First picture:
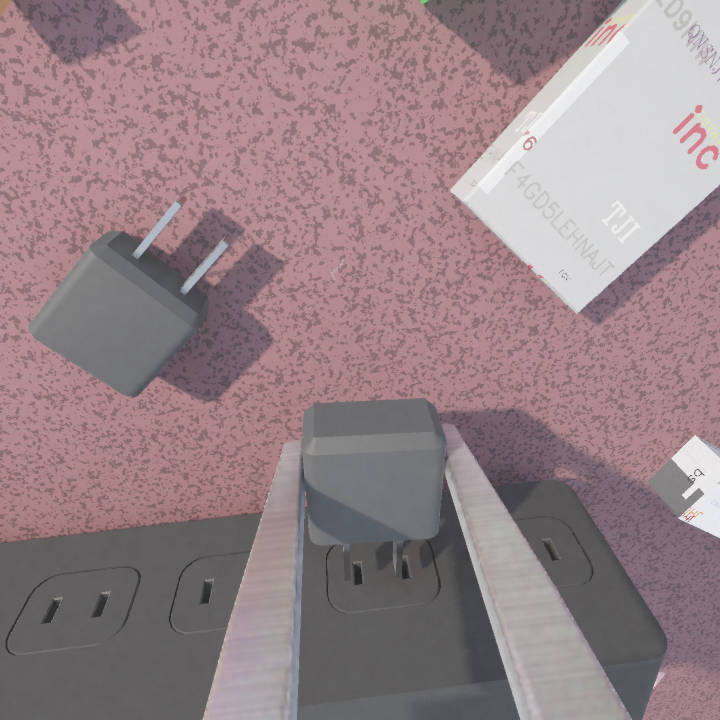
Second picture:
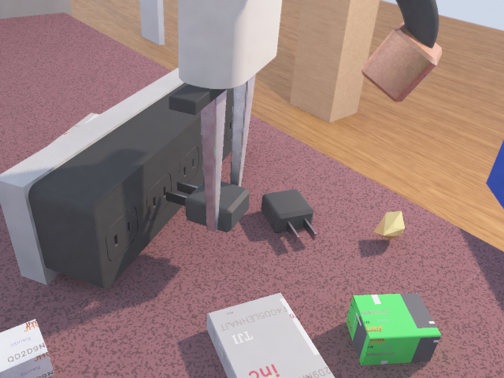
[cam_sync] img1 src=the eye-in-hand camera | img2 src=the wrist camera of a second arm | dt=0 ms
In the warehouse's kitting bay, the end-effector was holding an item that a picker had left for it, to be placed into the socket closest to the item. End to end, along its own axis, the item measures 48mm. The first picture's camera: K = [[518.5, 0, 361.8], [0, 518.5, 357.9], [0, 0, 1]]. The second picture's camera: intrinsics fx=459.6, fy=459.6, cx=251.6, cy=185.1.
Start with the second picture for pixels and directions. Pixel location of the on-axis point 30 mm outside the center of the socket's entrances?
(202, 209)
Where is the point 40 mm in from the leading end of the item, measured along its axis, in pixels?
(229, 207)
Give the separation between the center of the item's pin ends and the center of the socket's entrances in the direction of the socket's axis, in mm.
7.4 mm
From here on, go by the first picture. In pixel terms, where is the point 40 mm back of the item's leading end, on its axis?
(372, 445)
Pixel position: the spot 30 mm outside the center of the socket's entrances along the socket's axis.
(374, 485)
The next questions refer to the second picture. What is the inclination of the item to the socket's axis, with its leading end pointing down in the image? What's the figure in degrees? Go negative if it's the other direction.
-1
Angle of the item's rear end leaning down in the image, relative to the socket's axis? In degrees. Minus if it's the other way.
+1
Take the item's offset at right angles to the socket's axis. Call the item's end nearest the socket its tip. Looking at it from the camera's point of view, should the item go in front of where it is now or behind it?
behind
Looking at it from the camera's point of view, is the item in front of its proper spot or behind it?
front
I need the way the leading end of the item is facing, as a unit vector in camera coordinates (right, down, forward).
[-0.91, -0.25, 0.32]
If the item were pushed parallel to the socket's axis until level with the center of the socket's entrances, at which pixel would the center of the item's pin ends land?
(161, 187)
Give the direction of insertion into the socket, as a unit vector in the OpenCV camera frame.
[-0.93, -0.24, 0.26]
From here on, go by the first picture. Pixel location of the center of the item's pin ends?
(372, 569)
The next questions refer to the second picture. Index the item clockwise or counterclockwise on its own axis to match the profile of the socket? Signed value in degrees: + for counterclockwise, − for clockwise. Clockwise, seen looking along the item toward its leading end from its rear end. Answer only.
+1
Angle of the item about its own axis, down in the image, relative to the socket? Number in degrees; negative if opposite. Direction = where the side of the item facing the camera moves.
-1
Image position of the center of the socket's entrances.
(159, 196)
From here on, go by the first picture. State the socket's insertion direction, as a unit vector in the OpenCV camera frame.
[0.07, 0.87, 0.48]
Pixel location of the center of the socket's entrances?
(381, 569)
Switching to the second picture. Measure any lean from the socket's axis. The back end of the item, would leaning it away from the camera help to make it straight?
Yes
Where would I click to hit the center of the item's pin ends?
(171, 190)
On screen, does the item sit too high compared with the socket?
Yes
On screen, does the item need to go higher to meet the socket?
No
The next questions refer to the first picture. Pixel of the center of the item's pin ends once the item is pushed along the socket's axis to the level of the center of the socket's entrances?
(373, 588)
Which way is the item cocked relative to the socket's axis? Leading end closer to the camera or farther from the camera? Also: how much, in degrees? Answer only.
farther, 1°
